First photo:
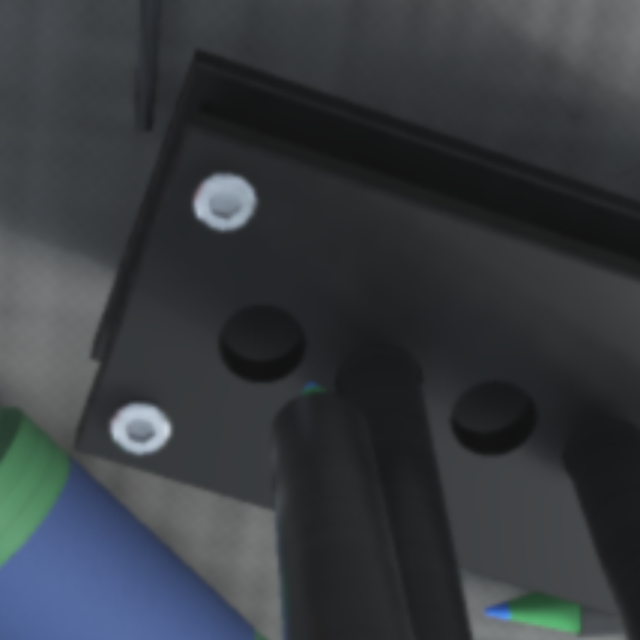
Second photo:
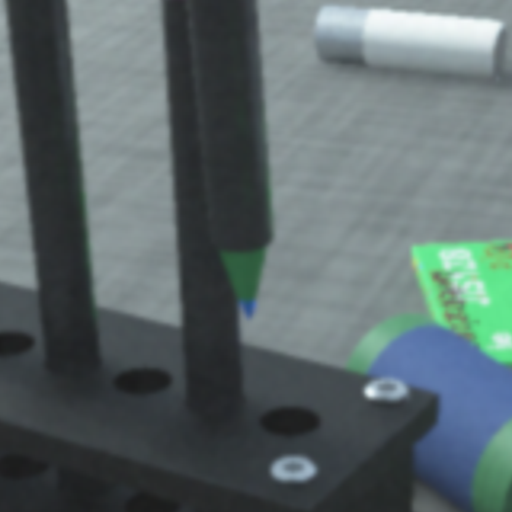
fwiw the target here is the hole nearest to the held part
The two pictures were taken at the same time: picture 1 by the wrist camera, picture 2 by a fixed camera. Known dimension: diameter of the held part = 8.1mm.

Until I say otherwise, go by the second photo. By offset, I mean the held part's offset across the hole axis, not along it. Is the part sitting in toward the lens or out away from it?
in
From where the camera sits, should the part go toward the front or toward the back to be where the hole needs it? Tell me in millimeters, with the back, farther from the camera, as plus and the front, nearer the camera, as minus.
+3.0 mm
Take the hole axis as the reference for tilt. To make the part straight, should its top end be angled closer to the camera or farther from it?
It should be angled farther from the camera.
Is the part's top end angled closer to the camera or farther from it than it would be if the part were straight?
It's angled closer to the camera.
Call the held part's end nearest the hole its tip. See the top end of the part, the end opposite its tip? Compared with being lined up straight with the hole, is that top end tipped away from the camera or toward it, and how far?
Toward the camera, 6.5 degrees.
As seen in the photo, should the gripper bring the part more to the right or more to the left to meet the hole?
It should bring it more to the right.
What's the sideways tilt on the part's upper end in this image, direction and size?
Left, 2.2°
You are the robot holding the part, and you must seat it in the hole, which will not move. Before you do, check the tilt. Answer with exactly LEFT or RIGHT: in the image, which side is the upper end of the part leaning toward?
LEFT
